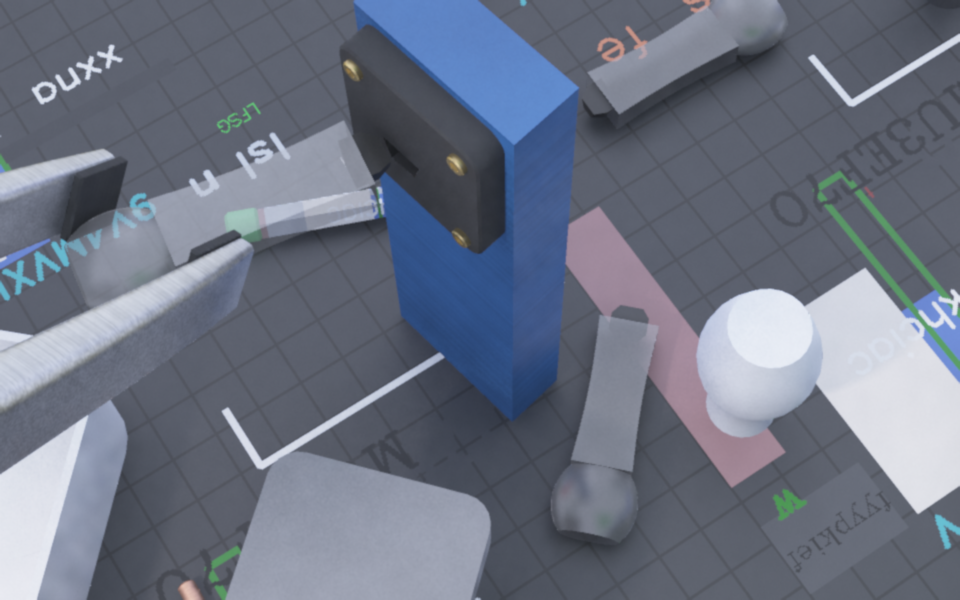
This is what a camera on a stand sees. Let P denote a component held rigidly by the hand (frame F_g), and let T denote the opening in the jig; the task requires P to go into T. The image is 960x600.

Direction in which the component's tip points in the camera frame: [0.91, -0.39, 0.14]
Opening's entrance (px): (401, 160)
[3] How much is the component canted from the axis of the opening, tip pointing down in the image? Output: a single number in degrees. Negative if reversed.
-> 18
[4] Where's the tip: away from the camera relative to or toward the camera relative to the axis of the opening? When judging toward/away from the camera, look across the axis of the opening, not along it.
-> Toward
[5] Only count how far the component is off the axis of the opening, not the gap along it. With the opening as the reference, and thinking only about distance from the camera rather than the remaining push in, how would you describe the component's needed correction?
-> Further from the camera
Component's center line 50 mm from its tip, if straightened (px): (211, 303)
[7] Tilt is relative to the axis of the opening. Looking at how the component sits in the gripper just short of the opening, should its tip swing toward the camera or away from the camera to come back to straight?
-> Its tip should swing 8° away from the camera.
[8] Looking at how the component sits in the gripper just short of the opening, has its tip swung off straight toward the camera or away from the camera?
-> Its tip has swung 8° toward the camera.
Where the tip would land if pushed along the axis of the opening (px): (398, 142)
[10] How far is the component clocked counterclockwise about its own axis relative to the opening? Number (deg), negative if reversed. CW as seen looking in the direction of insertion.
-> 4
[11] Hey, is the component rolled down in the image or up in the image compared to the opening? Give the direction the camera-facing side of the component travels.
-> Up
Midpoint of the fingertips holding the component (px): (172, 226)
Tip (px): (385, 153)
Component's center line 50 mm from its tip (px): (169, 242)
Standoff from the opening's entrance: 3.8 mm
